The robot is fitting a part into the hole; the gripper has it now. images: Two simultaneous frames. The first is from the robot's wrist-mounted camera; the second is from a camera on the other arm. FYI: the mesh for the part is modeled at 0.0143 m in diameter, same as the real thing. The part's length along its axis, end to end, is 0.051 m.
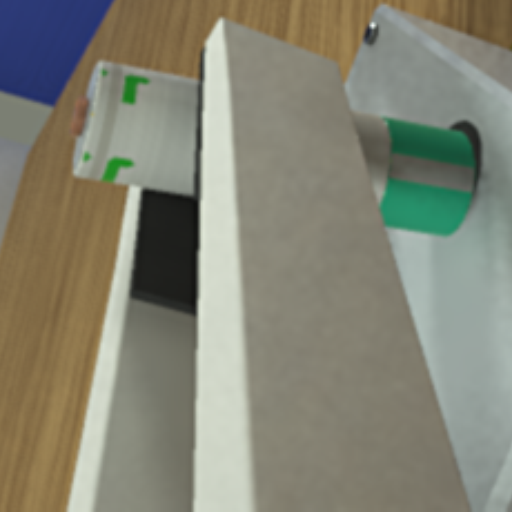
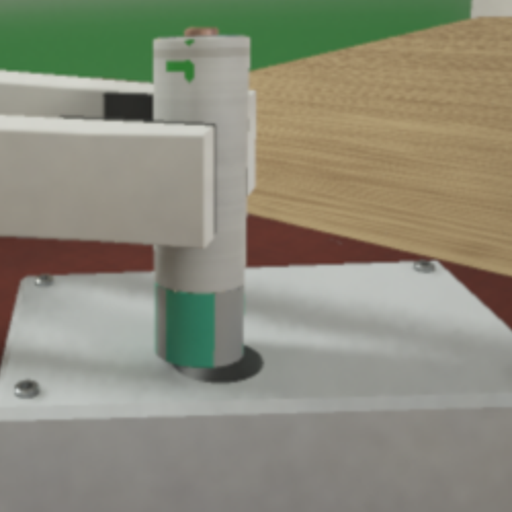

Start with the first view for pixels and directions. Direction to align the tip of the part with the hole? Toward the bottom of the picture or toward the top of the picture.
up
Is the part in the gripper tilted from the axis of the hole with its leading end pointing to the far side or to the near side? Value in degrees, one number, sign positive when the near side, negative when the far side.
3
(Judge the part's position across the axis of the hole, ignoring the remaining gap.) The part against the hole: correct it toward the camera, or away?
away
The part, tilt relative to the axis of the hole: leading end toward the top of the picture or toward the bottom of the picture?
up
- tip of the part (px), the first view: (452, 183)
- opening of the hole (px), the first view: (452, 171)
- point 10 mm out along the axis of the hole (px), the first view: (390, 151)
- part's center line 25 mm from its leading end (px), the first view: (278, 152)
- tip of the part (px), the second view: (198, 353)
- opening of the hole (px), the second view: (216, 360)
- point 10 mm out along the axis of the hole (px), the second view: (217, 303)
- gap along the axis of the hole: 0.9 mm
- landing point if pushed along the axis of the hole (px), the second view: (198, 358)
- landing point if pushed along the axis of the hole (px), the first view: (458, 185)
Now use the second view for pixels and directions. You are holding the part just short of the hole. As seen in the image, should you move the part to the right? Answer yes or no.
Yes
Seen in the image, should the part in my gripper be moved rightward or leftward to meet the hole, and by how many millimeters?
Rightward, 3.0 mm
